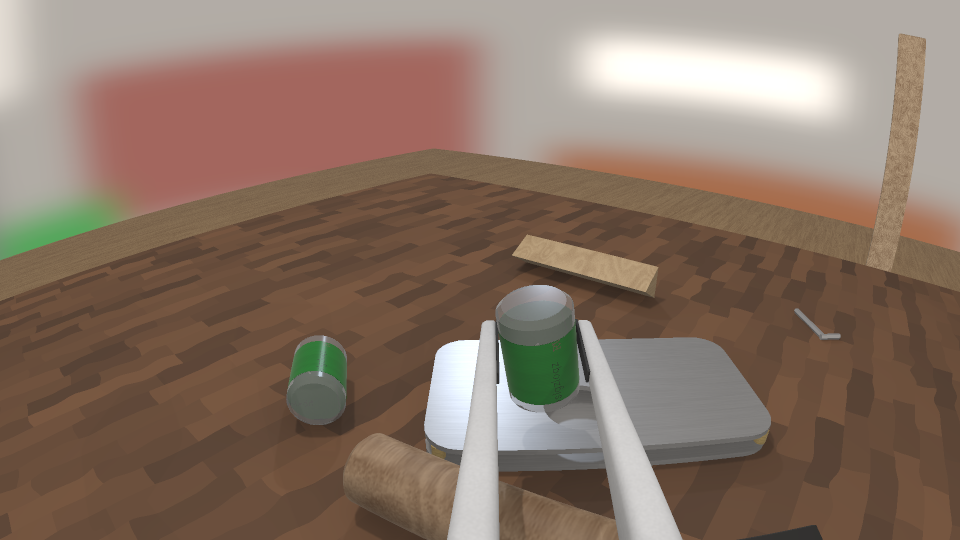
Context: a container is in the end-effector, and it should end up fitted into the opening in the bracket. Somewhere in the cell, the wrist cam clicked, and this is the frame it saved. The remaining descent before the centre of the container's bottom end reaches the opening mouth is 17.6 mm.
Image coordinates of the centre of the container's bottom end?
(544, 392)

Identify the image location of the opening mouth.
(580, 406)

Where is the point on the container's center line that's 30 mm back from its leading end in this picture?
(535, 317)

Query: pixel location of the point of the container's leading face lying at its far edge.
(546, 373)

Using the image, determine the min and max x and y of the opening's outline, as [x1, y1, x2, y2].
[543, 385, 618, 429]

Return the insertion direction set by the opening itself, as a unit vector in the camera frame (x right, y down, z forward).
[0.00, 0.92, 0.38]

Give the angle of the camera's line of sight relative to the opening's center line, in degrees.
53.7°

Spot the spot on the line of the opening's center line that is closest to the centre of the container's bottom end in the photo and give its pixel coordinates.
(585, 367)

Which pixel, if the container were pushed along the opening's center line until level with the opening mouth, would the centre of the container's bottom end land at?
(541, 432)

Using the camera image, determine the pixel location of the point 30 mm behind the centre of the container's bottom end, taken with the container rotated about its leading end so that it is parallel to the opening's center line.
(550, 310)

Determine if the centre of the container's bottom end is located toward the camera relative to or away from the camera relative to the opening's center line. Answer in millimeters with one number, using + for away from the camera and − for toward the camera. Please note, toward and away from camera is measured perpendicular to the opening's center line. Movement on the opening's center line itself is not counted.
-17.7

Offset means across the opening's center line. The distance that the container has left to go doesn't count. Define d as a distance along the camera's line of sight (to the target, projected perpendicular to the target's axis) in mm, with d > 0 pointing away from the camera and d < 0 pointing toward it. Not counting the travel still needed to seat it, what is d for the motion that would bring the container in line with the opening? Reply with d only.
17.7

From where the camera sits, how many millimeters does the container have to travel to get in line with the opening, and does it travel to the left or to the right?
13.1 mm, to the right

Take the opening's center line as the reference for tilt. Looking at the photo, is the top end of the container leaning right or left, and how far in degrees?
Left, 7.7°

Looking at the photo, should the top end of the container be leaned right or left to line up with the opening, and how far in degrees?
Right, 7.7°

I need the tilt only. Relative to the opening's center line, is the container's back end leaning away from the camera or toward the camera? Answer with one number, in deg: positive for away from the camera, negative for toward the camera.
-8.3

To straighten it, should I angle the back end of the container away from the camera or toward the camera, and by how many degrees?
Away from the camera, 8.3 degrees

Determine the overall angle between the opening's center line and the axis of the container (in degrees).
11.3°
